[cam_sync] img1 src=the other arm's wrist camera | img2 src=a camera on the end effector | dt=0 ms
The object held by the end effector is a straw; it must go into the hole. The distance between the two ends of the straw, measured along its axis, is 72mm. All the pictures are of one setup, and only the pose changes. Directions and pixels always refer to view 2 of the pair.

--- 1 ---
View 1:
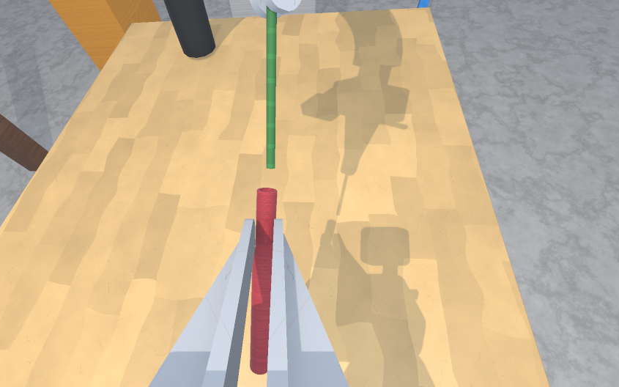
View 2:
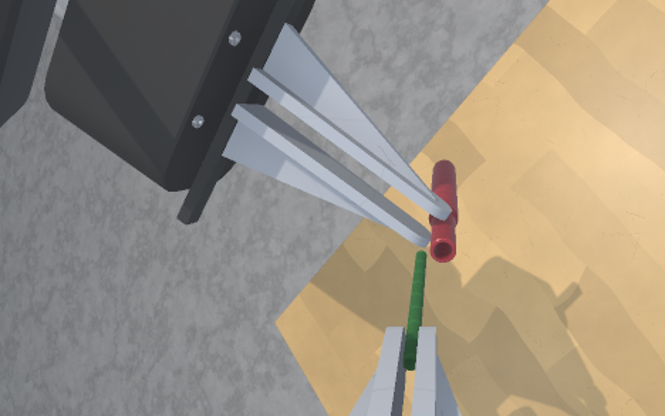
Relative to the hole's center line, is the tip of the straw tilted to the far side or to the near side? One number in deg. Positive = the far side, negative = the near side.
2
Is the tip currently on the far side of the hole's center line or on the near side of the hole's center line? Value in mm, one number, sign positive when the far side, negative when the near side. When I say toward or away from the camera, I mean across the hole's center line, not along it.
-3.1
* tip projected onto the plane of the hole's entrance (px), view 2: (422, 242)

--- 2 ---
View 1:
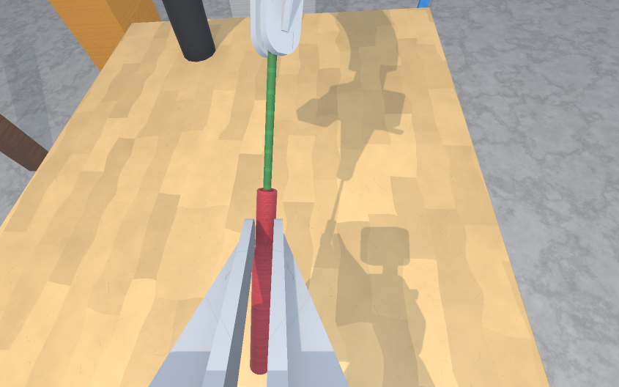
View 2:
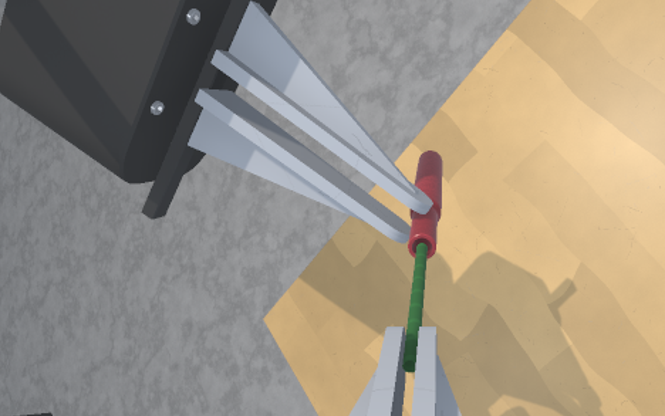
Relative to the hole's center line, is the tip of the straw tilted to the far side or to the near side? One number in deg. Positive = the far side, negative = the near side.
0
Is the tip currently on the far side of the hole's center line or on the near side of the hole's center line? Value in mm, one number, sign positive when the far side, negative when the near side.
0.0
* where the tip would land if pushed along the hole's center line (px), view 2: (422, 247)

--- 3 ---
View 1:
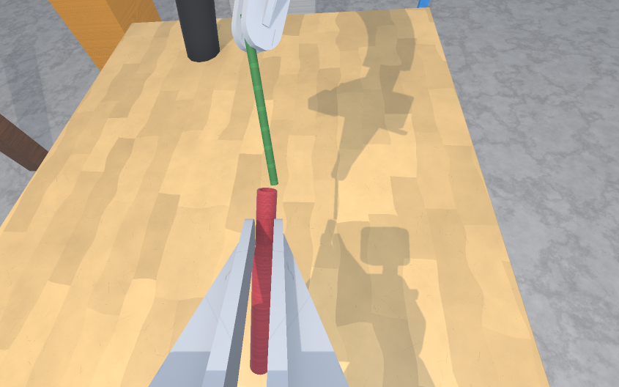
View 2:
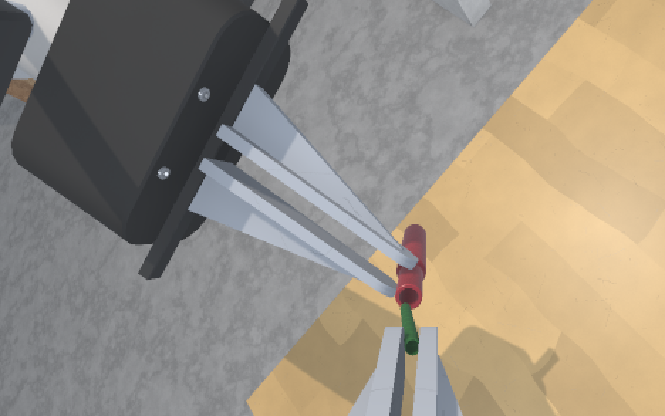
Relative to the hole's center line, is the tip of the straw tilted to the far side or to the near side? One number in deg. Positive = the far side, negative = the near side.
12
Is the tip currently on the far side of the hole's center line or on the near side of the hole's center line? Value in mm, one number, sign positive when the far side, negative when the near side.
3.6
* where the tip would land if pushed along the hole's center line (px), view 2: (405, 305)

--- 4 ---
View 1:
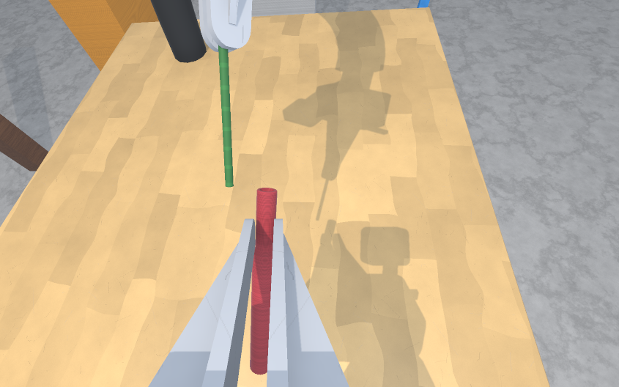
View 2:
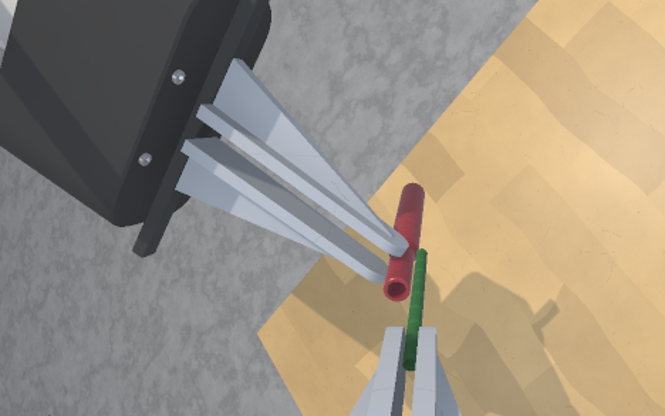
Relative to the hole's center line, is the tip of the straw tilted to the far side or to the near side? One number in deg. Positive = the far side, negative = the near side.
2
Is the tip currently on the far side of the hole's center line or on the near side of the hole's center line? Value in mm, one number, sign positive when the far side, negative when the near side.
-17.3
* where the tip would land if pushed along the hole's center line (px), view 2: (422, 252)

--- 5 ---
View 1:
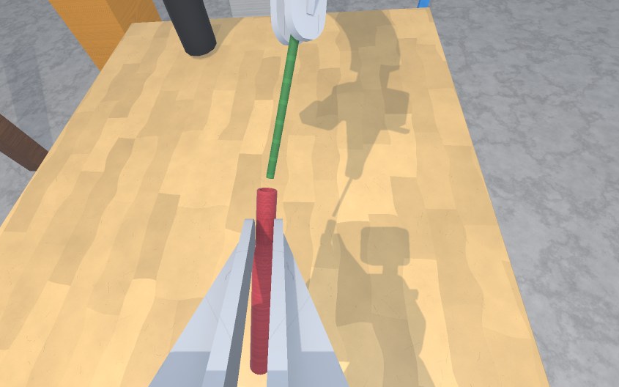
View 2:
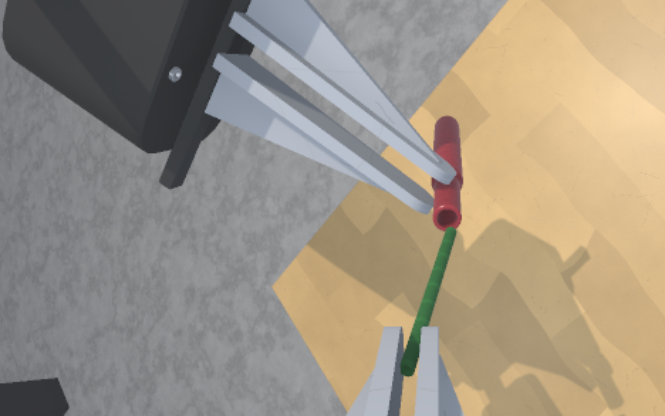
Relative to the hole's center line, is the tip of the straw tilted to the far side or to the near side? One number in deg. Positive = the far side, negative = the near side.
-3
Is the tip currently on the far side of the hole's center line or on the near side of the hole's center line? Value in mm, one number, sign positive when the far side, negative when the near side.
2.3
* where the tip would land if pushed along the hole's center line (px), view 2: (451, 224)

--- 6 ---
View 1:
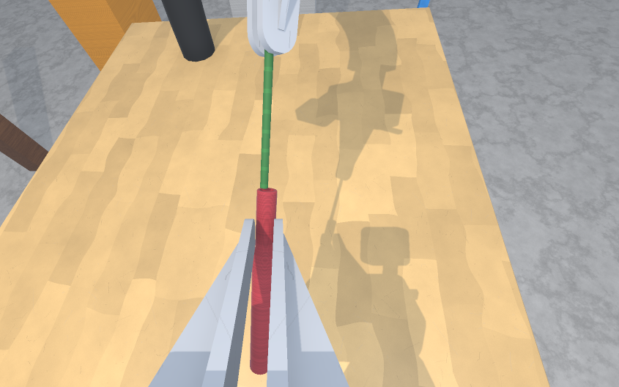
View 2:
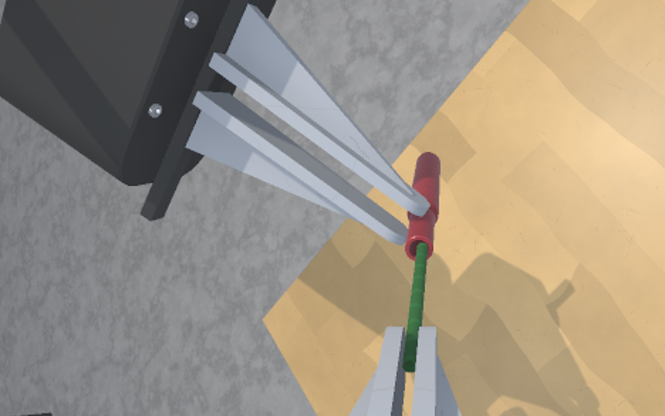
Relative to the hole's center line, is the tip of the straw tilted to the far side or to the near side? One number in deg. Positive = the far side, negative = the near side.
0
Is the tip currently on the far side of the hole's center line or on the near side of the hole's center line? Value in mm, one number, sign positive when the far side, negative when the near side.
-1.2
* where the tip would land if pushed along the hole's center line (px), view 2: (422, 246)
